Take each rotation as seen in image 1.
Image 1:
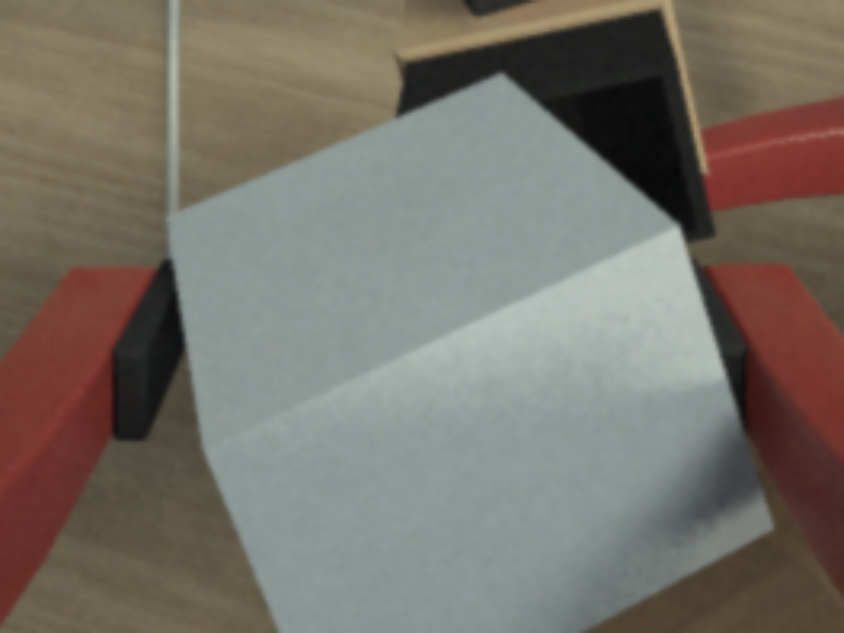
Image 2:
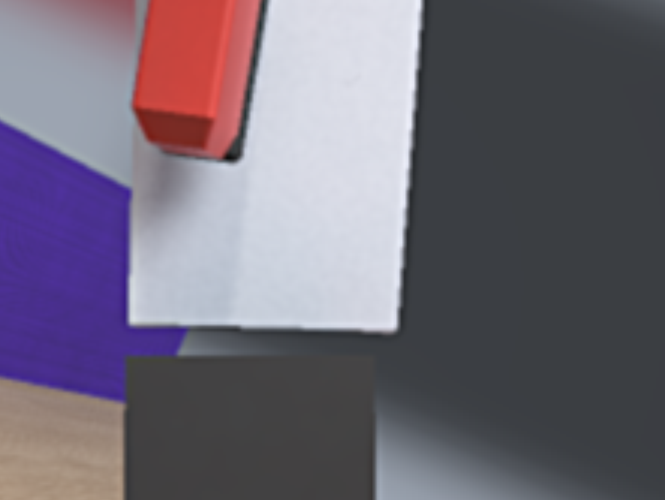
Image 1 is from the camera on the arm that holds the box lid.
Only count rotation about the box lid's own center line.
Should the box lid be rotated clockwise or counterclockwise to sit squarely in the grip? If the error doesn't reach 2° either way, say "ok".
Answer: Clockwise
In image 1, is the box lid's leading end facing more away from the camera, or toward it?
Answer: Away
